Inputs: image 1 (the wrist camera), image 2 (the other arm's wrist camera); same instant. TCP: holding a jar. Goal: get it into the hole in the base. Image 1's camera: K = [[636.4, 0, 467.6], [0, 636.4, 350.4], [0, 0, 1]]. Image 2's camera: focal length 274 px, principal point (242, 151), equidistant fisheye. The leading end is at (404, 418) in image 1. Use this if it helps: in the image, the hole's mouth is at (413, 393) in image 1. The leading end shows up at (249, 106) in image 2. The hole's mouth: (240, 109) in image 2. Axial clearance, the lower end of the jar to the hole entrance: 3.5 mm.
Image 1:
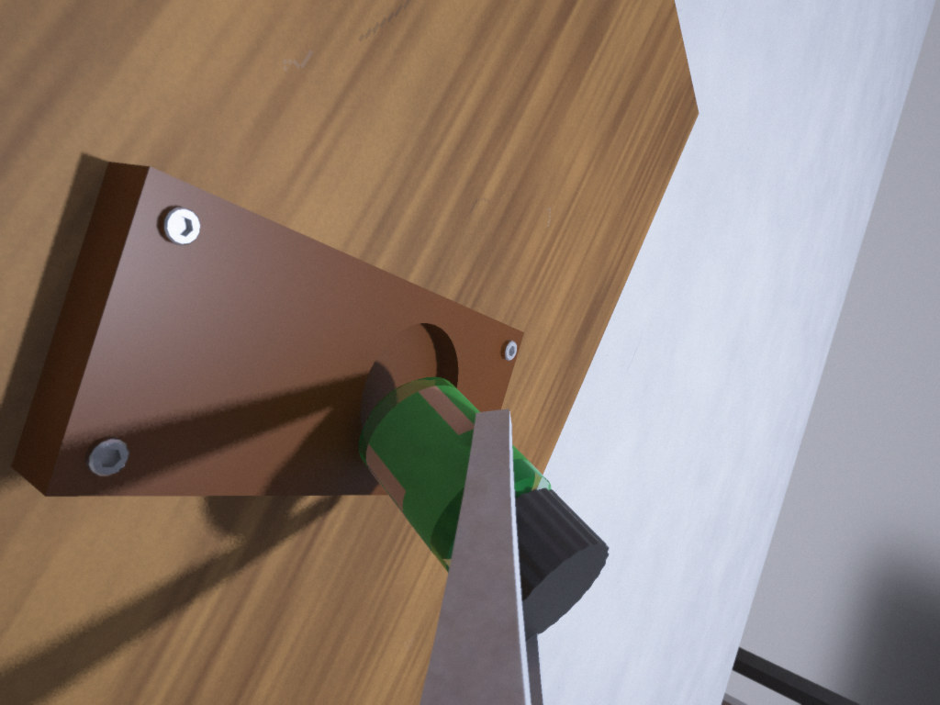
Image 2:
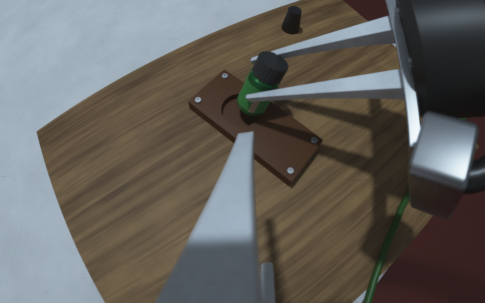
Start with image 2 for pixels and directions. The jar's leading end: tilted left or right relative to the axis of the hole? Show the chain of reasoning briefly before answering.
Leading end at (249, 106)
30 mm back along its center line: (265, 76)
If it were straight, that would be at (253, 82)
The difference has a component of 11.6 px right
At about 1.53 px/mm, that's 11.6 / 1.53 = 7.6 mm
Its tail end leans asin(7.6 / 30) = 15° that way, so its leading end points left
So: Left
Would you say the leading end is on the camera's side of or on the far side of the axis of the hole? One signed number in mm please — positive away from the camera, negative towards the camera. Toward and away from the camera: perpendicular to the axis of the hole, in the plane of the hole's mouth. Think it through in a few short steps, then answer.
Image 2: leading end at (249, 106), hole at (240, 109)
Image 1: leading end at (404, 418), hole at (413, 393)
Let g be the gap along the axis, d the offset away from image 2's camera, and s the offset to the right in image 2
s ≈ 6.6 mm
In image 2 it looks 2.7 mm out along the axis: 0.52 g + 0.85 d - 0.03 s = 2.7
In image 1 it looks 0.0 mm out along the axis: 0.79 g + 0.38 d - 0.49 s = 0.0
Solving: g = 3.5 mm, d = 1.3 mm
So: 1.3
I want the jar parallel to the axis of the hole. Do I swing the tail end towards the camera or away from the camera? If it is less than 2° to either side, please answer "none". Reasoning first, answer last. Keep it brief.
Leading end at (249, 106)
30 mm back along its center line: (265, 76)
If it were straight, that would be at (253, 82)
The difference has a component of 9.7 px away from the camera
At about 1.19 px/mm, that's 9.7 / 1.19 = 8.2 mm
Its tail end leans asin(8.2 / 30) = 16° that way, so its leading end points towards the camera
So: Towards
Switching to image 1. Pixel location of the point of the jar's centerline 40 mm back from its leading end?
(543, 576)
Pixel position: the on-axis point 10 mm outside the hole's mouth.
(452, 407)
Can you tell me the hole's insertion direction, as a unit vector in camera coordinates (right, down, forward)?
[-0.79, -0.23, 0.57]
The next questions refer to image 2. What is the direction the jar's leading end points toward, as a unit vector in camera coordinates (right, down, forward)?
[-0.33, 0.57, 0.75]
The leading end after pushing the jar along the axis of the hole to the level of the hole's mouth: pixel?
(249, 109)
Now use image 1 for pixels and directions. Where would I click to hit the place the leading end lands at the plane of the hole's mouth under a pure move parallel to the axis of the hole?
(391, 412)
